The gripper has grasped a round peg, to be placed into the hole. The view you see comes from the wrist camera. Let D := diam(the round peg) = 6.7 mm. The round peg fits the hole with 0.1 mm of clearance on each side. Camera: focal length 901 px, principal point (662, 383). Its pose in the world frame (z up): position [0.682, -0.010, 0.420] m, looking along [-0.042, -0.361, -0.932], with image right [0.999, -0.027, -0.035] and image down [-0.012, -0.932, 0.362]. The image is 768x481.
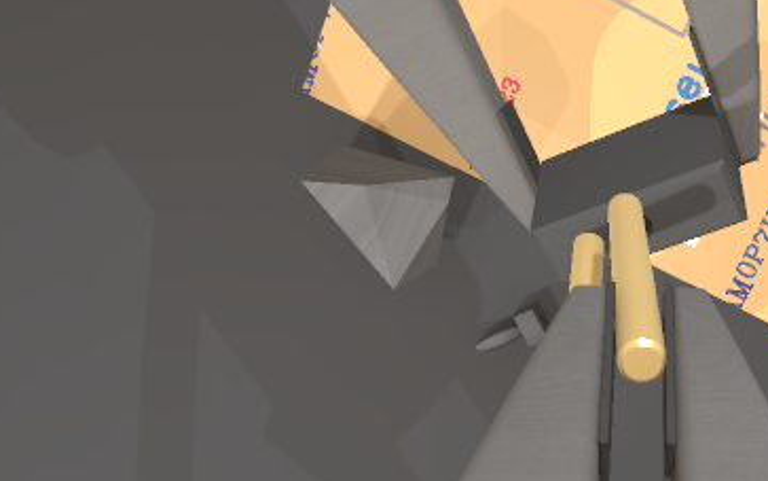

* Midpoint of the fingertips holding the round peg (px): (639, 310)
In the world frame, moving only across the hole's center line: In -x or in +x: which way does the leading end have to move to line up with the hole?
+x
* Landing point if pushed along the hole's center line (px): (625, 177)
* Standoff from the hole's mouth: 12.4 mm
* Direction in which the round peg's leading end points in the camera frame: [-0.07, -0.48, 0.88]
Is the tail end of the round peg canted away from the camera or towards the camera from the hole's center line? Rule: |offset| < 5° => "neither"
Towards
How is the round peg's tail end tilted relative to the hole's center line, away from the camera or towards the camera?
Towards
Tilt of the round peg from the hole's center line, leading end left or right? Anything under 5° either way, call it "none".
none
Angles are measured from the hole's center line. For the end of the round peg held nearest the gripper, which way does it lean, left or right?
right
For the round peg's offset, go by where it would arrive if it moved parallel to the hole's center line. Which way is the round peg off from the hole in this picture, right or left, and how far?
Left, 2.6 mm
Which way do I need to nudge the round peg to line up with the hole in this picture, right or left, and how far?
Right, 2.6 mm
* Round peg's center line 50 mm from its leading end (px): (636, 312)
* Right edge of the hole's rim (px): (653, 228)
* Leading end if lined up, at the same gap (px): (637, 260)
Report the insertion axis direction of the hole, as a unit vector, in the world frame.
[-0.04, 0.35, -0.94]
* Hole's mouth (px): (637, 228)
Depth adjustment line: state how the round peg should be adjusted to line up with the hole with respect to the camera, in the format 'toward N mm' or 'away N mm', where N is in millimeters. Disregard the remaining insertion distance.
away 12.1 mm
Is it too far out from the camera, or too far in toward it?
Too far in toward the camera, 12.1 mm.
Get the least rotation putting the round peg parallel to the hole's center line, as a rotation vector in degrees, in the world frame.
[13, -3, -2]
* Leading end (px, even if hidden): (624, 208)
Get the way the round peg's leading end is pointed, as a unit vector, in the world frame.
[-0.10, 0.13, -0.99]
